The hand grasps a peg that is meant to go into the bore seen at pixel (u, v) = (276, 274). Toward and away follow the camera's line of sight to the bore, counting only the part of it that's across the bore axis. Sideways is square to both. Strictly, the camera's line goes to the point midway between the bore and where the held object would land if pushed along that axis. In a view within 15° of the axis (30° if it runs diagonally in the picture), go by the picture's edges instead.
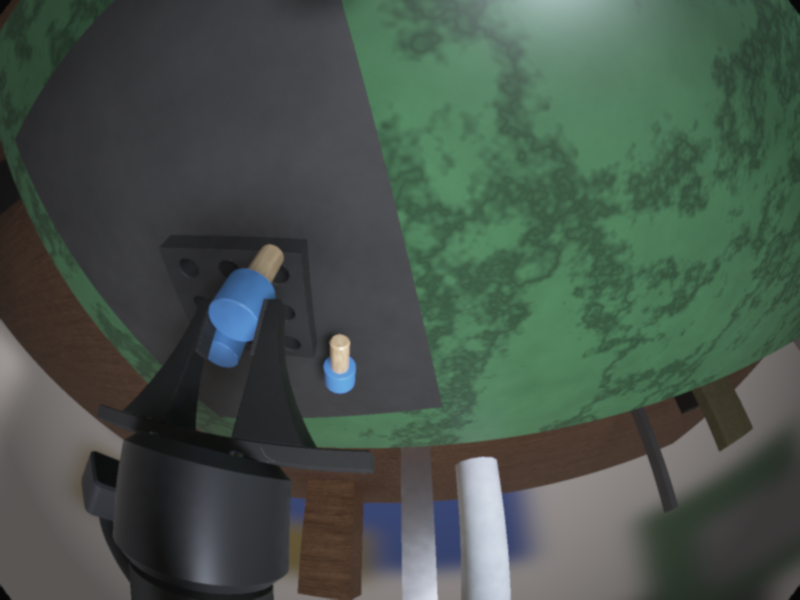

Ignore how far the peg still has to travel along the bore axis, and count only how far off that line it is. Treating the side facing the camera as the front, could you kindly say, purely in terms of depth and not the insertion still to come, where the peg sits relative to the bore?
In front of it
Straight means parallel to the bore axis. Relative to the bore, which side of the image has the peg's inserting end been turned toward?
Right
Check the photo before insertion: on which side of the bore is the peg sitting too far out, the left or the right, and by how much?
The left, 6.8 mm
